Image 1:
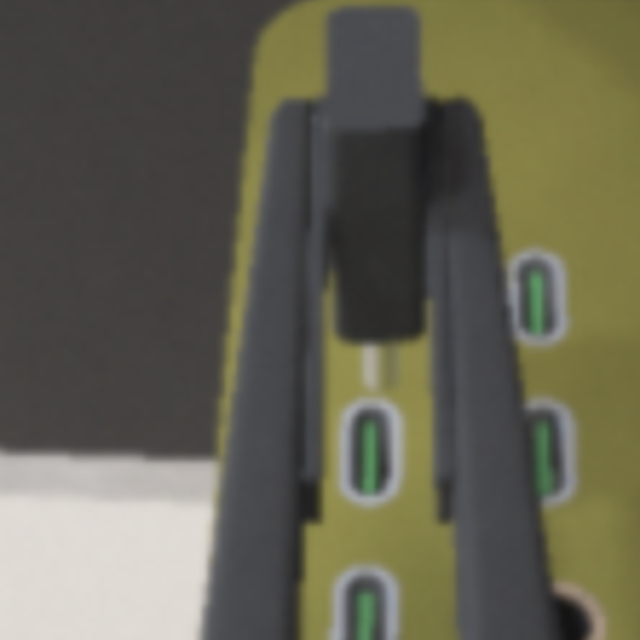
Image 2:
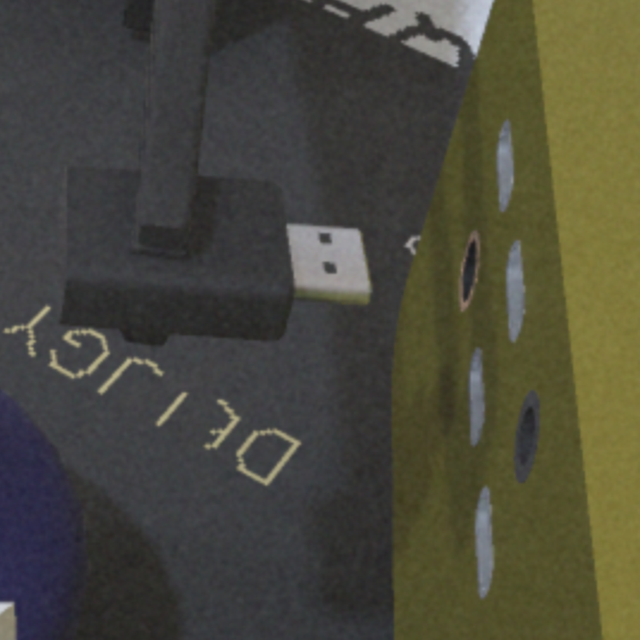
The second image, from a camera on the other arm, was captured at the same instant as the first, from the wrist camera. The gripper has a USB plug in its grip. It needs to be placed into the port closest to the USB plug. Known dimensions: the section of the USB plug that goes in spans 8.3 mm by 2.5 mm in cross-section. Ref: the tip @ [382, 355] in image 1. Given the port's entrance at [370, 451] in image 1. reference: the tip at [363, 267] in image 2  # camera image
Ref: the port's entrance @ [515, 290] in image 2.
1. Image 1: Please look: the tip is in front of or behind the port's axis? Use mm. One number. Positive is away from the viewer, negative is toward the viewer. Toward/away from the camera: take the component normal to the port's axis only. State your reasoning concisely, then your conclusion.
Image 1: tip at [382, 355], port at [370, 451]
Image 2: tip at [363, 267], port at [515, 290]
Let g be the gap along the axis, d the offset away from image 1's camera, and s the offset to the right in image 1
s ≈ 0.9 mm
In image 1 it looks 6.9 mm out along the axis: 0.62 g + 0.78 d = 6.9
In image 2 it looks 12.5 mm out along the axis: 0.98 g - 0.16 d + 0.14 s = 12.5
Solving: g = 12.5 mm, d = -1.1 mm
Answer: -1.1
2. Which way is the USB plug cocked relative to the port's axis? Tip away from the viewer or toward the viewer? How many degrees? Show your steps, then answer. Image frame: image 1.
Tip at [382, 355]
20 mm back along its center line: [375, 130]
If it were straight, that would be at [380, 155]
The difference has a component of 26.4 px away from the viewer
At about 10.38 px/mm, that's 26.4 / 10.38 = 2.5 mm
Its back end leans asin(2.5 / 20) = 7° that way, so its tip points toward the viewer
Answer: Toward, 7°
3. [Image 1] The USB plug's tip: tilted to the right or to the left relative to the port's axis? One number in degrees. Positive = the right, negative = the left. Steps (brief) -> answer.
Tip at [382, 355]
20 mm back along its center line: [375, 130]
If it were straight, that would be at [380, 155]
The difference has a component of 4.9 px to the left
At about 15.19 px/mm, that's 4.9 / 15.19 = 0.3 mm
Its back end leans asin(0.3 / 20) = 1° that way, so its tip points to the right
Answer: 1
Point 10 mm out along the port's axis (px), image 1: [369, 366]
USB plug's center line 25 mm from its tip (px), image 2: [66, 243]
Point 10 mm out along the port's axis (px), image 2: [395, 272]
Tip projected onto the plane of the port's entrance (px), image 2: [511, 289]
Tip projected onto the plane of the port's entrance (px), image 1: [382, 462]
